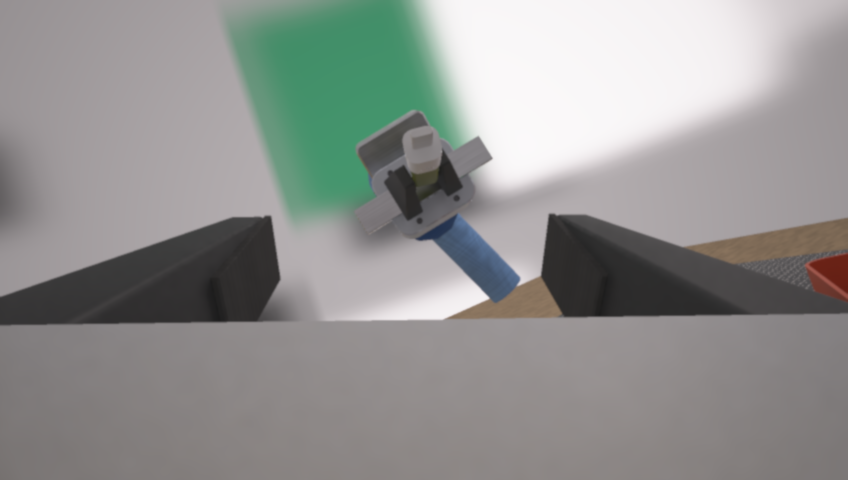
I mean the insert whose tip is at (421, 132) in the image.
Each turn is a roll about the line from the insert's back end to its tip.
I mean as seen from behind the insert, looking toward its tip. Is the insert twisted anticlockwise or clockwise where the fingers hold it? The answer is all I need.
anticlockwise
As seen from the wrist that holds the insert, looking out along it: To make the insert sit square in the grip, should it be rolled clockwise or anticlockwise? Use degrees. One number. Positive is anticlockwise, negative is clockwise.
-17
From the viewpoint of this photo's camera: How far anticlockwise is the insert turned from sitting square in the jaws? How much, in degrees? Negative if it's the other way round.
-17
